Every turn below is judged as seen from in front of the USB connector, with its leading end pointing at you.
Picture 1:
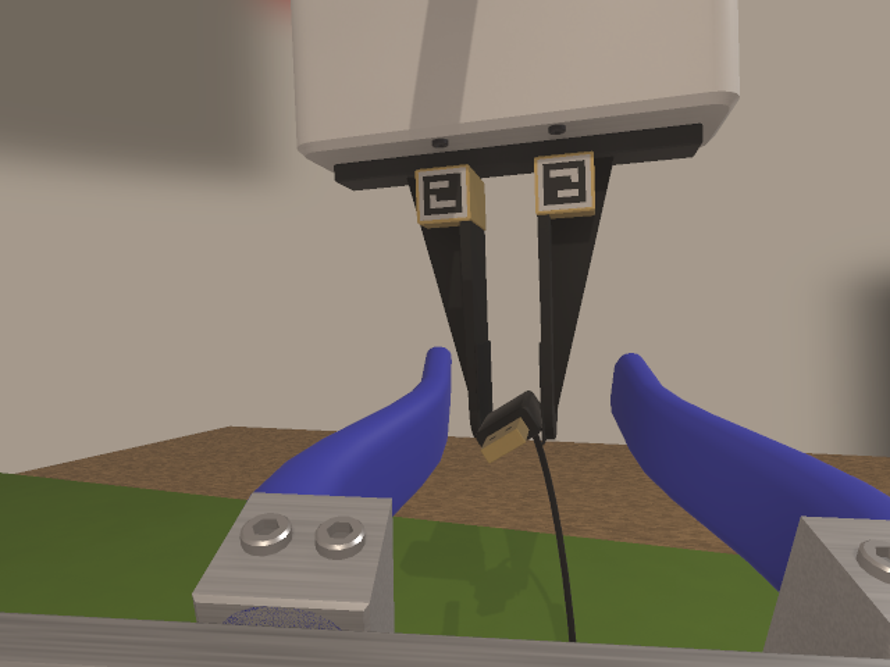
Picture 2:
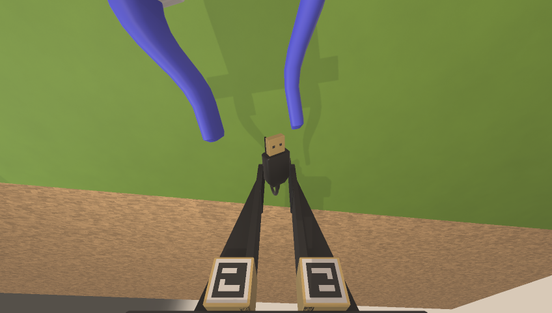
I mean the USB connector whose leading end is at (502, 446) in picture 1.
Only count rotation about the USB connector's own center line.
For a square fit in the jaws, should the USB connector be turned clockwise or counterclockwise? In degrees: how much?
Clockwise, 31°
